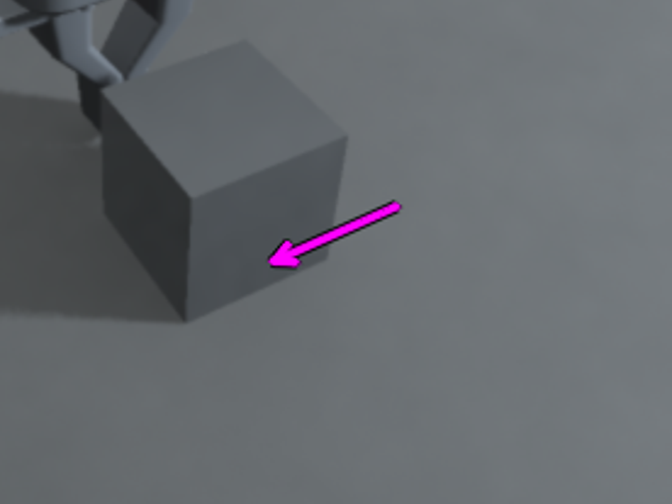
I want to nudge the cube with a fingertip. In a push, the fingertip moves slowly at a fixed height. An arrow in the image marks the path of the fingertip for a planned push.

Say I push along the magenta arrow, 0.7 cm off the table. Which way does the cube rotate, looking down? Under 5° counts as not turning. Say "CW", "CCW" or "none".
CW

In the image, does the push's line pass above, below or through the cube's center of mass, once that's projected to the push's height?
Below it

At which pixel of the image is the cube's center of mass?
[216, 176]

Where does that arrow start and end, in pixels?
From [395, 206] to [273, 261]
